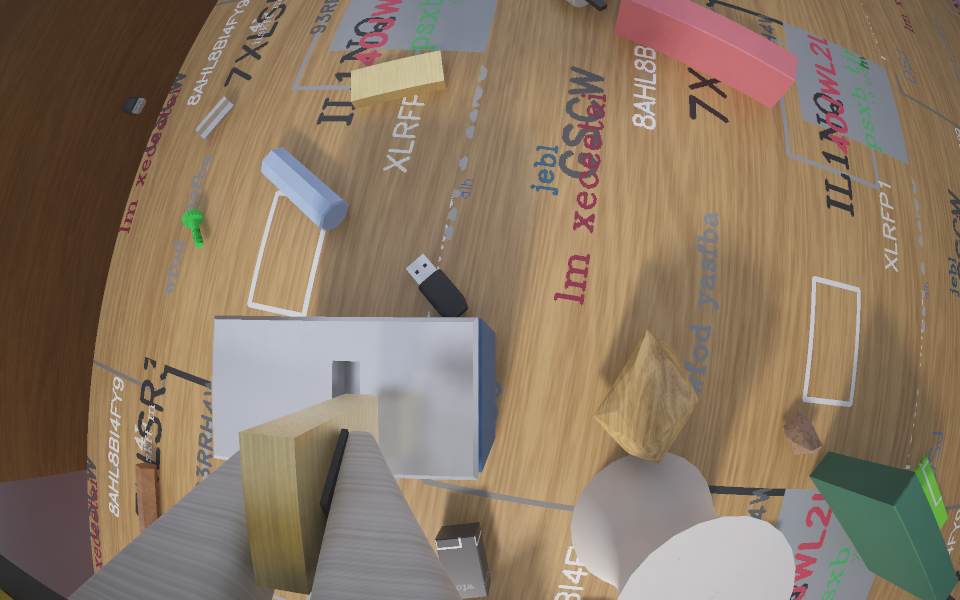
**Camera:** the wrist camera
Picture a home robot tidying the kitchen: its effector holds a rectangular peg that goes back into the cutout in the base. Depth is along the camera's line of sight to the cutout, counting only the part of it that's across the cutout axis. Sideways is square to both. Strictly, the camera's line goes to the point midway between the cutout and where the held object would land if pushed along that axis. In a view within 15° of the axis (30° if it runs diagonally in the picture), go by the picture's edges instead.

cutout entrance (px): (345, 401)
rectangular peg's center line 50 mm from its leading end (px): (291, 501)
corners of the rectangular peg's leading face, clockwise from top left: (345, 393), (377, 394), (380, 485), (348, 482)
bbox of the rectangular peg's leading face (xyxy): [345, 393, 380, 485]
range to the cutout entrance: 13.7 cm
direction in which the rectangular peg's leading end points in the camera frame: [-0.03, 0.11, 0.99]
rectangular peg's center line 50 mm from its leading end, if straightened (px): (281, 489)
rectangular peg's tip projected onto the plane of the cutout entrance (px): (376, 430)
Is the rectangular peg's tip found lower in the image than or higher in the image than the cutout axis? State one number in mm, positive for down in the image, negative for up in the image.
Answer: 12
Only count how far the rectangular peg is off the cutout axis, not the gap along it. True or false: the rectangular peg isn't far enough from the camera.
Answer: True
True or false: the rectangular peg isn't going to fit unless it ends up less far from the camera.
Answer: False
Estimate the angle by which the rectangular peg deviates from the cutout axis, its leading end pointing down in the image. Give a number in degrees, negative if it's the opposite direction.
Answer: -3
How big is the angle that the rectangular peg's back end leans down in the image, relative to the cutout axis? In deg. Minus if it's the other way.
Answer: 3
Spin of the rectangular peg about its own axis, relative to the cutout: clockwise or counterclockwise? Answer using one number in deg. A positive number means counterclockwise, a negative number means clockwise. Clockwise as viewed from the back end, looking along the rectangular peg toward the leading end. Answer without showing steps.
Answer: 0
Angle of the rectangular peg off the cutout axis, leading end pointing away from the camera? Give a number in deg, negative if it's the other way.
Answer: 1
